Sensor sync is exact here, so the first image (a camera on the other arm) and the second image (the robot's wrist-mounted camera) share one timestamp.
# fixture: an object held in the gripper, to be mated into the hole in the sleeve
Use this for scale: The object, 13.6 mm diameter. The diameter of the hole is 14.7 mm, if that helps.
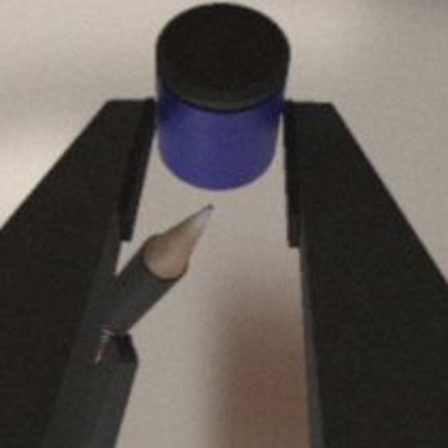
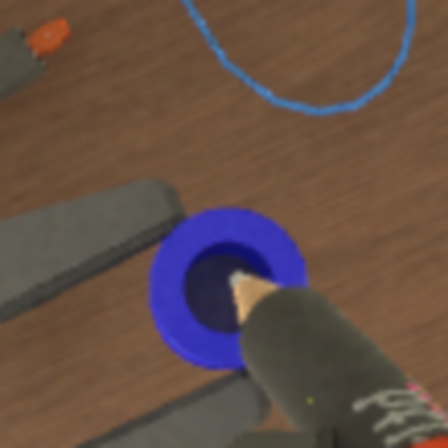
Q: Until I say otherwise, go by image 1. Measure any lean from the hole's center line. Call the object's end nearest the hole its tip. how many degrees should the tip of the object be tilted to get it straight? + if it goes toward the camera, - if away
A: -2°
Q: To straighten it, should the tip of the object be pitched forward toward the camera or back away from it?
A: The tip should be pitched back away from the camera.
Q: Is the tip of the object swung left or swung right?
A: It's swung right.
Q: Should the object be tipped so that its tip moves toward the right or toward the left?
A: Its tip should move toward the left.
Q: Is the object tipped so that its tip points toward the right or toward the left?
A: Its tip points toward the right.
